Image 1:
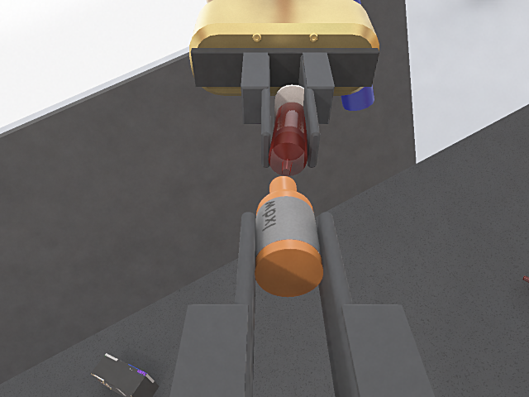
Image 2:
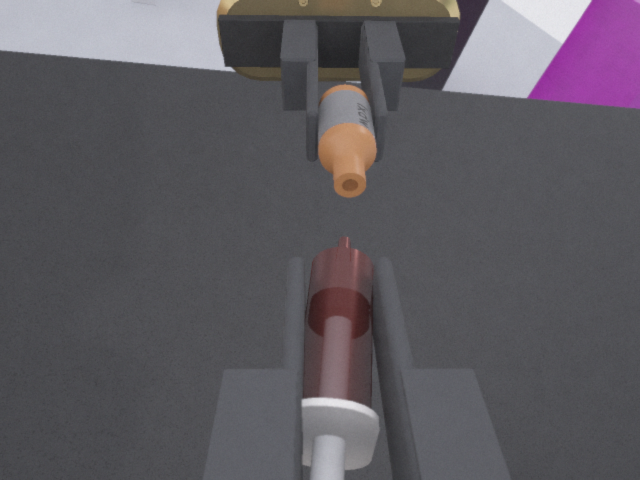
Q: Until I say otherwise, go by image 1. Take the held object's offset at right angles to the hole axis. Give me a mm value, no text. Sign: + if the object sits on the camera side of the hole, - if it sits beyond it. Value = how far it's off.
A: -5.5
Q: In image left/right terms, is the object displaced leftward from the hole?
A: No
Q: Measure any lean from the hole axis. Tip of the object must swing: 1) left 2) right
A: 2
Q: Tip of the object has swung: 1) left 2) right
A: 1
